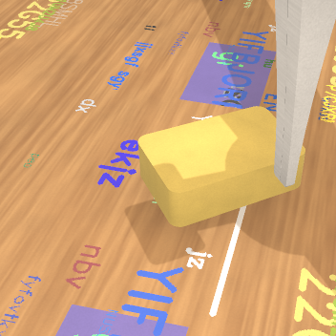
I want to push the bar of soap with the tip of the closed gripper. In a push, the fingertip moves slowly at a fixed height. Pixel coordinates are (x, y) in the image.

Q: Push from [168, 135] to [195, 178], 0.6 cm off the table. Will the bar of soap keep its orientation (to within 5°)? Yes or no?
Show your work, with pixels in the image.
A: In the image, it goes mostly down.
The center of mass is at [221, 162]. Projected to the push's height, it's at [221, 169].
The push's line passes left of the center of mass.
Pushing down, left of the center of mass, turns it counterclockwise.
Answer: No
